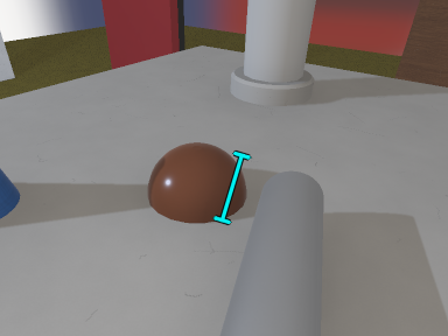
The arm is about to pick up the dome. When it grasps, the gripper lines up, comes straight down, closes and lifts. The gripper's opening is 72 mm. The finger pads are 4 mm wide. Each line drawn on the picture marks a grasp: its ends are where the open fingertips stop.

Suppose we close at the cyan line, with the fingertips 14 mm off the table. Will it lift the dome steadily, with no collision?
No.
